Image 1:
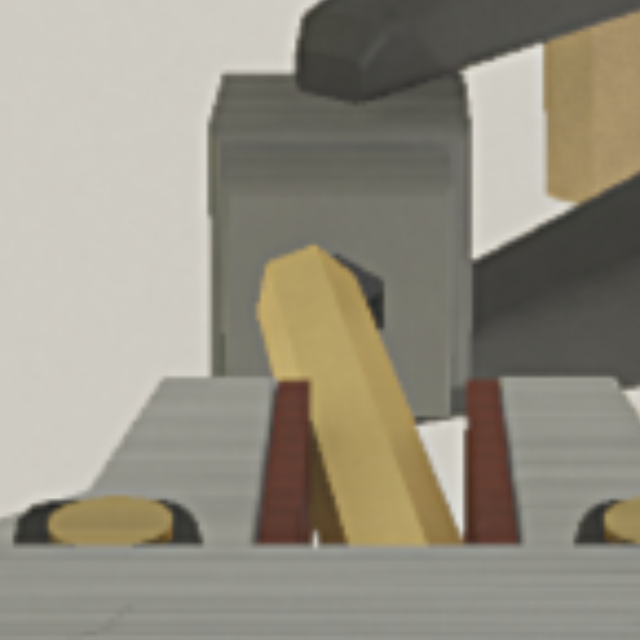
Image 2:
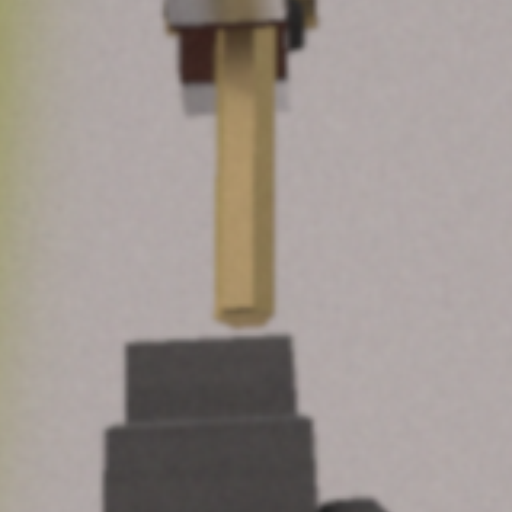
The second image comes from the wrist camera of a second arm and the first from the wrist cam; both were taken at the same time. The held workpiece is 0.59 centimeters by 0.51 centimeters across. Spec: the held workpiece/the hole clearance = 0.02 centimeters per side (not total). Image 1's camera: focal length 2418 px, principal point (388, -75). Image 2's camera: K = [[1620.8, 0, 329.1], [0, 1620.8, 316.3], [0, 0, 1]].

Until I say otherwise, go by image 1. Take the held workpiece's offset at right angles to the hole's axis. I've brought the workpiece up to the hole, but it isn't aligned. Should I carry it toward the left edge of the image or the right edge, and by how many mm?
The right edge, 1.9 mm
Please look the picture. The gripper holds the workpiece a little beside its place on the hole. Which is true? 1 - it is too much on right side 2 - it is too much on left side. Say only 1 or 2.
2
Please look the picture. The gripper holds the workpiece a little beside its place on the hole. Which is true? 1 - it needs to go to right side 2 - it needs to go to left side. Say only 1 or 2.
1
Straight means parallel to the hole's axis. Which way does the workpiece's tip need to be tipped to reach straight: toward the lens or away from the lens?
Toward the lens, by 3°.
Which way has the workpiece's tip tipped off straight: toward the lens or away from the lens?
Away from the lens, by 3°.
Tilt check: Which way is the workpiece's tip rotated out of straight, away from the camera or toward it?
The tip is rotated 3° away from the camera.
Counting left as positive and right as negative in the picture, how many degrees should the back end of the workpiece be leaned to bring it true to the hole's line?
7°
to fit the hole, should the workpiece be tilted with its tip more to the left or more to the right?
right
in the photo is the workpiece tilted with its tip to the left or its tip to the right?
left
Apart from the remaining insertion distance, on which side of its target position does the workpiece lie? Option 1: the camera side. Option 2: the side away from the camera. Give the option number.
1
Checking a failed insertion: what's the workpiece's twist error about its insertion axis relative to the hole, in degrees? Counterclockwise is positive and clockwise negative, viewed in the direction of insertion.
-11°
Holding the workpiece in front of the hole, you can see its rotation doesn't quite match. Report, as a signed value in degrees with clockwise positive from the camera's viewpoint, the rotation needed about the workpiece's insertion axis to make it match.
-11 degrees
